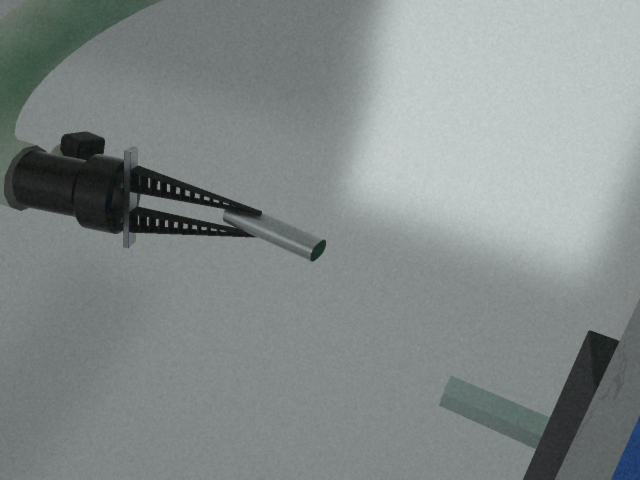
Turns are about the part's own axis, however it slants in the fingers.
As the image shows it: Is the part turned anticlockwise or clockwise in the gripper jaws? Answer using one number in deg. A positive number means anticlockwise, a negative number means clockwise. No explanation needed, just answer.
+10
